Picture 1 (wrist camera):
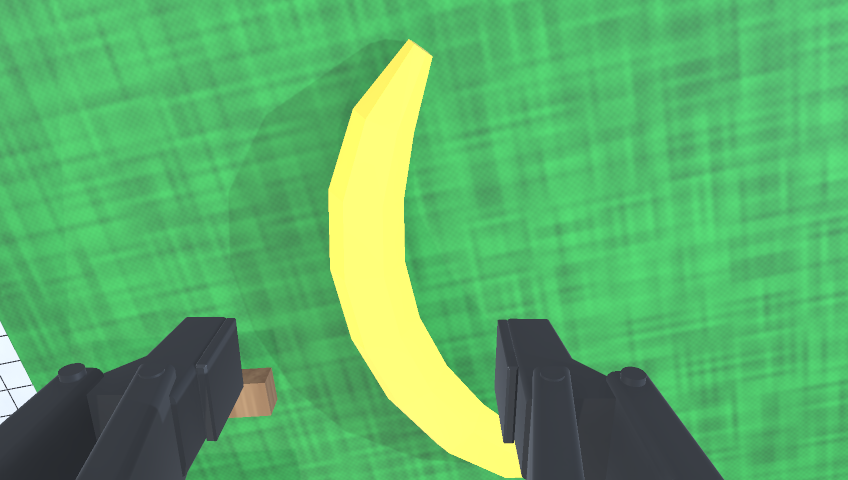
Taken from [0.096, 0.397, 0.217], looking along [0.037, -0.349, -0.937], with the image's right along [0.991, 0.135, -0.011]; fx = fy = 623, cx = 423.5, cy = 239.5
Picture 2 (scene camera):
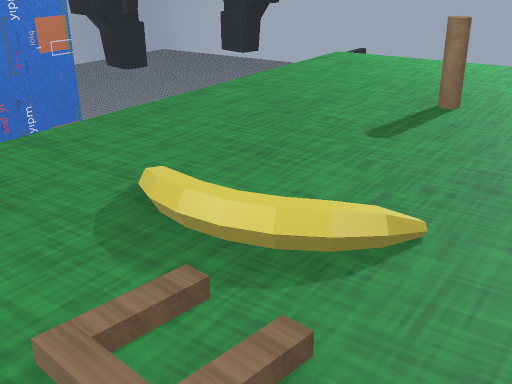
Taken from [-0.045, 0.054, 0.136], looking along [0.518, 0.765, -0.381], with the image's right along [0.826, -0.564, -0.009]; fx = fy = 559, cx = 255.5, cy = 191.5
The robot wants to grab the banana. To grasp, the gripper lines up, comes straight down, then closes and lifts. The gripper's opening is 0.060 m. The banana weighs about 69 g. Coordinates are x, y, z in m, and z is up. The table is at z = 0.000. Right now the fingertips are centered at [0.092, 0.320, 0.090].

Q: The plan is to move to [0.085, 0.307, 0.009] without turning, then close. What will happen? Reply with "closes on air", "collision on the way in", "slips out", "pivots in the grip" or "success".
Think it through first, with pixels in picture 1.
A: Open fingertips: [282, 264] and [447, 265]
Their height above the table: 0.009 m
Way in: clear.
The fingers overlap it by 0.015 m from their tips.
Width at the pads: 0.029 m
Once gripped, the pads press on it about 5° from head-on.
Weight: about 69 g
Center of mass: [413, 318], 0.026 m horizontally from the middle of where it's gripped
The pads can hold that.
Answer: success

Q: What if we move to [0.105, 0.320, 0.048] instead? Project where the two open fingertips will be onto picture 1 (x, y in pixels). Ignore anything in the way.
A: [323, 284] and [524, 285]

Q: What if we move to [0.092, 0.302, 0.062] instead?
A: [266, 354] and [475, 356]
